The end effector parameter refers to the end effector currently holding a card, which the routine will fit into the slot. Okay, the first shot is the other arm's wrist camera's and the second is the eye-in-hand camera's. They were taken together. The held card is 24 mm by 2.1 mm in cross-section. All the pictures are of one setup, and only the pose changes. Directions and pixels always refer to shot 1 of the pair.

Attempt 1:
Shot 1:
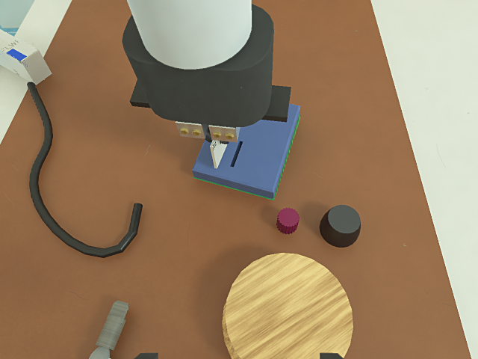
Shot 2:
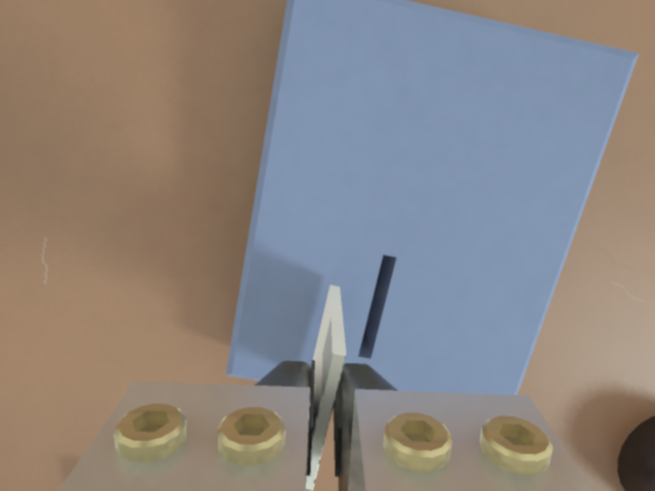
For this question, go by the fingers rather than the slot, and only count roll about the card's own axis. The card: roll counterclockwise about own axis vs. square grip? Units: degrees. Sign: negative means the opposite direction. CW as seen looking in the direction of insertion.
-10
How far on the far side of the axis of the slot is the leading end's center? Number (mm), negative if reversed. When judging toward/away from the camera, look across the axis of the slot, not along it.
-2
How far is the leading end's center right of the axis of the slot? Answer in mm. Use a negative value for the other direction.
-13
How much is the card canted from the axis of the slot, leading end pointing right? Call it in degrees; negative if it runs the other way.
-1
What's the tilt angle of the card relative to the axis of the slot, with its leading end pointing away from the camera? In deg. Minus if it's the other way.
-2

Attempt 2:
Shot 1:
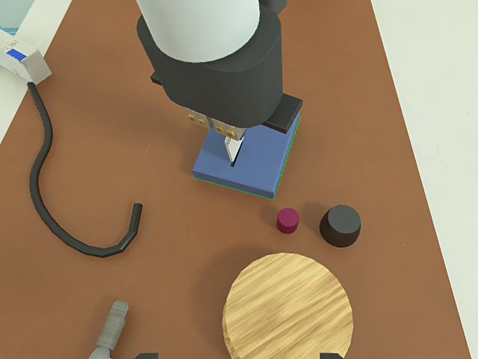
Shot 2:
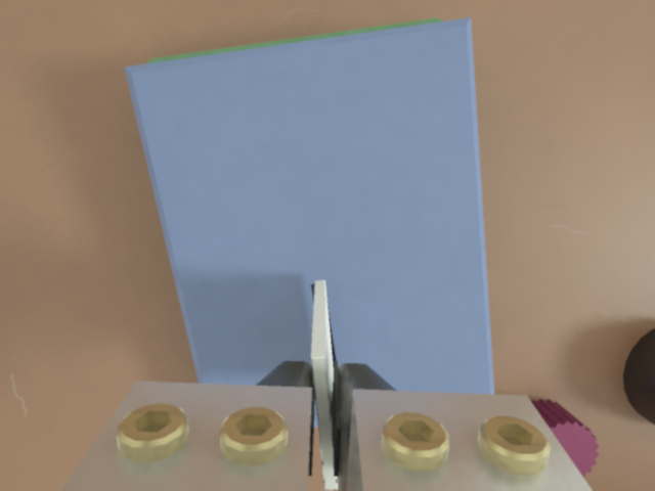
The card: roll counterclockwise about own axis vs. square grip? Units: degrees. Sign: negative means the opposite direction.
7
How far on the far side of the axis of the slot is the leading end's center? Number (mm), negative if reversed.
2
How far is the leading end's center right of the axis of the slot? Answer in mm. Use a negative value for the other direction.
1
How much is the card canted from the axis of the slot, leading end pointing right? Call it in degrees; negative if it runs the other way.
4
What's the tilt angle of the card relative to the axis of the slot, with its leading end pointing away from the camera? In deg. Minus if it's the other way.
0

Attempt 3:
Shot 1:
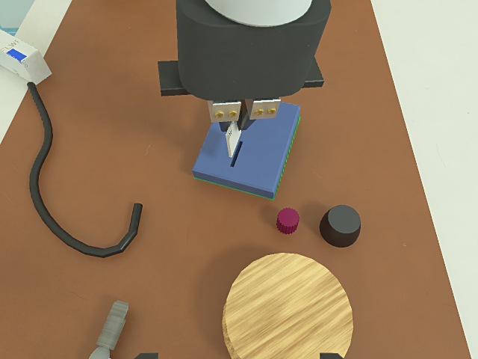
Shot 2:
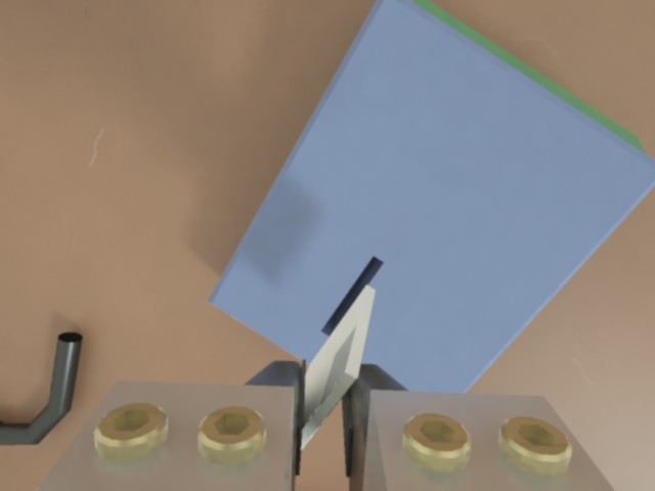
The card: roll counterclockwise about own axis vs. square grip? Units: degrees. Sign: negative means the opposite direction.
-28
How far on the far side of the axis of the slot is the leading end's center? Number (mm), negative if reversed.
0
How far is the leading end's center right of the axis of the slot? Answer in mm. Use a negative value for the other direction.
0
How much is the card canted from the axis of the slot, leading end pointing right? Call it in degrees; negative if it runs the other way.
0
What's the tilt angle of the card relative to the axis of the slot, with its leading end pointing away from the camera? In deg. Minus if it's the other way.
0

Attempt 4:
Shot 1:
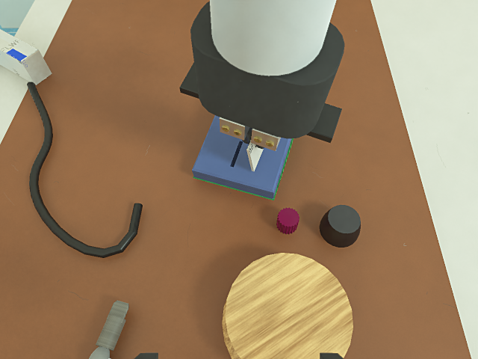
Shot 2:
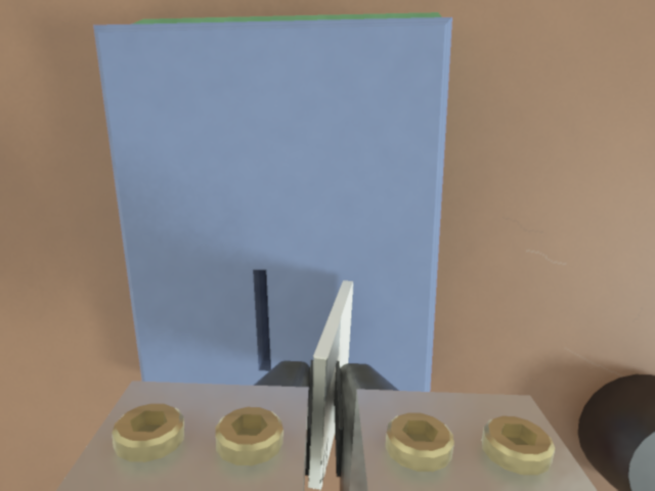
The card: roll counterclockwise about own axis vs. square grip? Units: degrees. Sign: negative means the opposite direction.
0
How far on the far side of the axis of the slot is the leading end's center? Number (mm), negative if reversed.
-7
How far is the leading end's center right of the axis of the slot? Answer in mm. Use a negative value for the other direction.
17
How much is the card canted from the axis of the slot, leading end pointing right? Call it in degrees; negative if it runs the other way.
5
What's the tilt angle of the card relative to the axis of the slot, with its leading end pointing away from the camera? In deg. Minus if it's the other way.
-2

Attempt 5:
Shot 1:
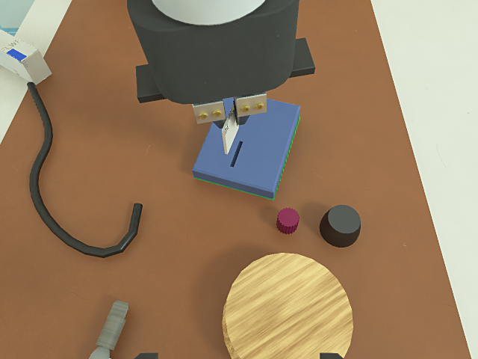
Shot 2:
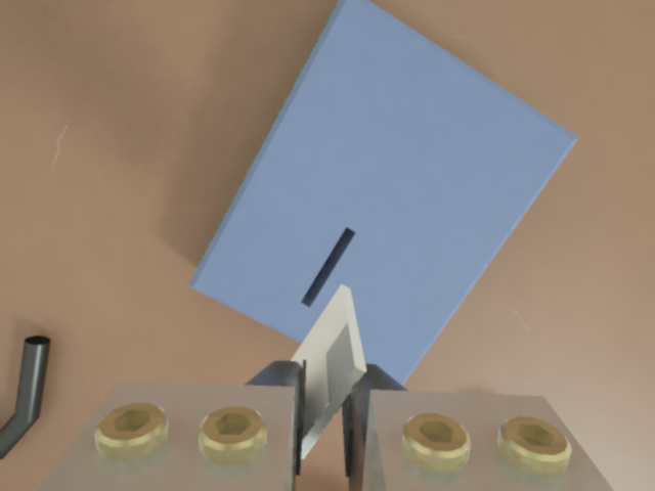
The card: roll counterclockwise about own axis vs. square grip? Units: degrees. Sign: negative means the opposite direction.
-29
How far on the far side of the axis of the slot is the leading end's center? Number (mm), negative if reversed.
-4
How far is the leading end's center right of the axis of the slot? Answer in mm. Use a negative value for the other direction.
-2
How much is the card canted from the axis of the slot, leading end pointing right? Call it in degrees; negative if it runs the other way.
-1
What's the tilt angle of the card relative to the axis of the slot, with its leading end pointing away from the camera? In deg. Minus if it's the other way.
1
